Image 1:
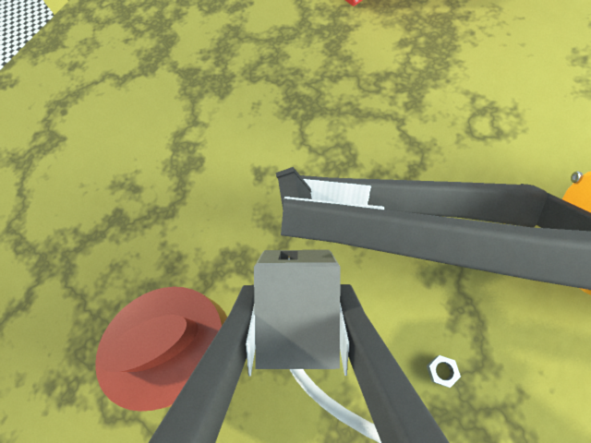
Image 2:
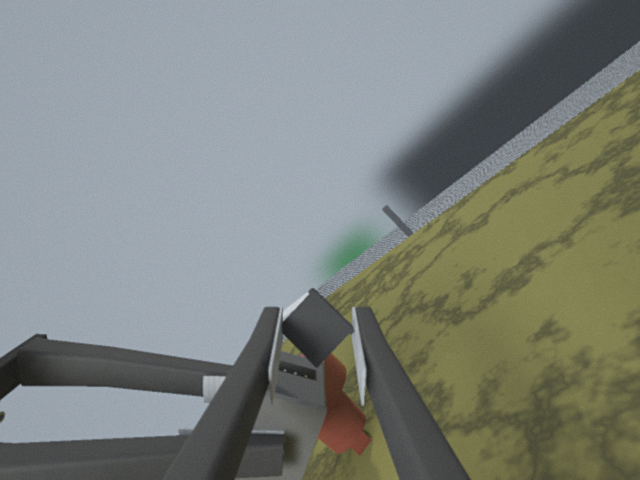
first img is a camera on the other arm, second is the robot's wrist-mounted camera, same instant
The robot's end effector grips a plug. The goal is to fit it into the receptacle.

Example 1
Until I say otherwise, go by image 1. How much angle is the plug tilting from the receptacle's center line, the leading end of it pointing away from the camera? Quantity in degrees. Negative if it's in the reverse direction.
-26
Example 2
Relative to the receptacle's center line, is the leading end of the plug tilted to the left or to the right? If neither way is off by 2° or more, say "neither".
right
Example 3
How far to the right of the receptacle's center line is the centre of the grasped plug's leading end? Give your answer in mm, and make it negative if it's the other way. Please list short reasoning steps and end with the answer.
Leading end at (301, 223), receptacle at (288, 255)
Gap along the axis ≈ 12.4 mm
Pushed straight in, it lands at (302, 255)
Its miss has a component of 13.3 px to the right
Scale that way ≈ 2.57 px/mm
Offset = 13.3 / 2.57 = 5.2 mm
=> 5.2
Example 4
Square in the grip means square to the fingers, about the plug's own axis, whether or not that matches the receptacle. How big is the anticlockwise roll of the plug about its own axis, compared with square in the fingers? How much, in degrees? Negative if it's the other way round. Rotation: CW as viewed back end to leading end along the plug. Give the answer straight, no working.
-11
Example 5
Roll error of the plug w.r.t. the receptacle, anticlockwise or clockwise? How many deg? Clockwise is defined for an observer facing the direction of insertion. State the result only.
19° clockwise
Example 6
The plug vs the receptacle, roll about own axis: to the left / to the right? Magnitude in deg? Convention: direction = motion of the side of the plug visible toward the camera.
19° left
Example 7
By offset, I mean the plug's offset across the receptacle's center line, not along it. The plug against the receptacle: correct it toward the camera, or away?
away
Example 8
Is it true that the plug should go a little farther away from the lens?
Yes
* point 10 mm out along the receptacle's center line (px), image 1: (288, 229)
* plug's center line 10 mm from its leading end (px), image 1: (297, 200)
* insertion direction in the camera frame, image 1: [0.01, 1.00, 0.08]
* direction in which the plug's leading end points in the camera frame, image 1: [0.16, 0.92, -0.37]
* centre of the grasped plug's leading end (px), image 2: (298, 346)
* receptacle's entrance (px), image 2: (291, 368)
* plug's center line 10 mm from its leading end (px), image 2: (317, 326)
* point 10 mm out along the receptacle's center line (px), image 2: (299, 345)
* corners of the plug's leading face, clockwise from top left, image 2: (276, 328), (281, 326), (319, 364), (316, 368)
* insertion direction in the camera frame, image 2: [-0.31, 0.93, 0.22]
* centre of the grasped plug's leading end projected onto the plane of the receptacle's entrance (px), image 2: (288, 375)
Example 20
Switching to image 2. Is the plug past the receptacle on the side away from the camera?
No
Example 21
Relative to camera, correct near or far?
Far
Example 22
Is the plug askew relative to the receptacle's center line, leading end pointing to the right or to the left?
left
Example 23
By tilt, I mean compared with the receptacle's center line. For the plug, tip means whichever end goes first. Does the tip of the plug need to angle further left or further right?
Further right
